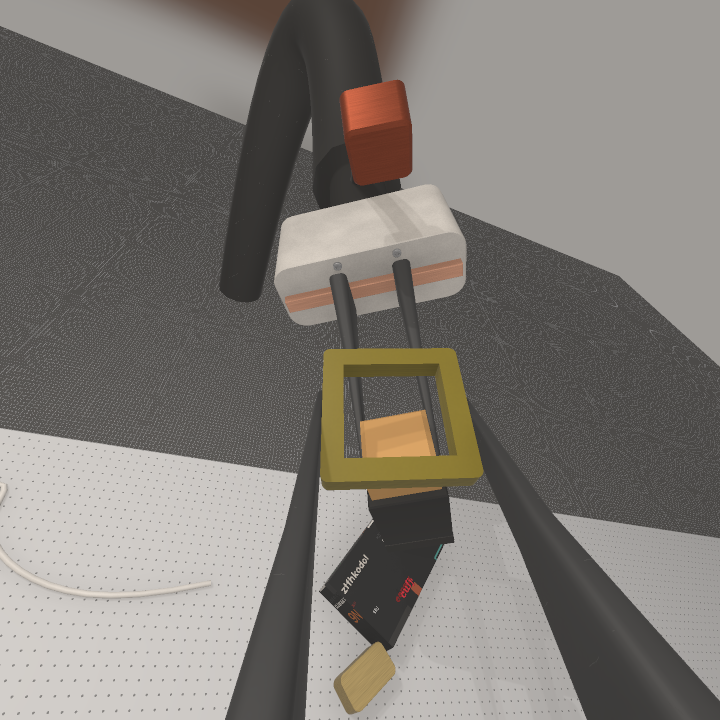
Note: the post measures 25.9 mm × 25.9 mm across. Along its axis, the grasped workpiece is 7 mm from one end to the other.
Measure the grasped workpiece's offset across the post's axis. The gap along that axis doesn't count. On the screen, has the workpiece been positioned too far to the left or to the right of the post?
It has been positioned too far to the right.

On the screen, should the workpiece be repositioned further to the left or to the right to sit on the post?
It should be repositioned further to the left.

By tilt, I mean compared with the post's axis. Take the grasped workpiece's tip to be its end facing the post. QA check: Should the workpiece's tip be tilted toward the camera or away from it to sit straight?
The tip should be tilted 12° toward the camera.

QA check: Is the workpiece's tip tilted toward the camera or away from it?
The tip is tilted 12° away from the camera.

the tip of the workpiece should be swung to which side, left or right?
right

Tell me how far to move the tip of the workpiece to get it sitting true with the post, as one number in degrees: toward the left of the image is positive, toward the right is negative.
-12°

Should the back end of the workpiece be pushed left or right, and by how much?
Left, 12°

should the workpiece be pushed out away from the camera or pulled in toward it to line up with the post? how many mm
pushed out away from the camera, 3.1 mm

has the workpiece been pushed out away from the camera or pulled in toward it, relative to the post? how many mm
pulled in toward the camera, 3.1 mm

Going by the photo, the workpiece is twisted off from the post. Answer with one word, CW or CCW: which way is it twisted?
CW

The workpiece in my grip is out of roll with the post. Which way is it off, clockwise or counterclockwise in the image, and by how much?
Clockwise, by 2°.
